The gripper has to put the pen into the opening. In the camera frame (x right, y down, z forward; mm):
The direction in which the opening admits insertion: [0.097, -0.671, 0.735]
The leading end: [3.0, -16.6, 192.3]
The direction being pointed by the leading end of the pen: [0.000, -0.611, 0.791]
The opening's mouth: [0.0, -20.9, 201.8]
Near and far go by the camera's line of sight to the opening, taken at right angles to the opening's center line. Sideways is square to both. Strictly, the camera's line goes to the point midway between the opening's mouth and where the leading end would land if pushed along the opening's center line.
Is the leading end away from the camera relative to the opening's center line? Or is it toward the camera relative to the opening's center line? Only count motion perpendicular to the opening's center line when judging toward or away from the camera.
toward
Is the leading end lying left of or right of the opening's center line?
right
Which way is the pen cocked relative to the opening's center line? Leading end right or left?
left
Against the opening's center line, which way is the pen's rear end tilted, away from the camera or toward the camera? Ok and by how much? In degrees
toward, 5°
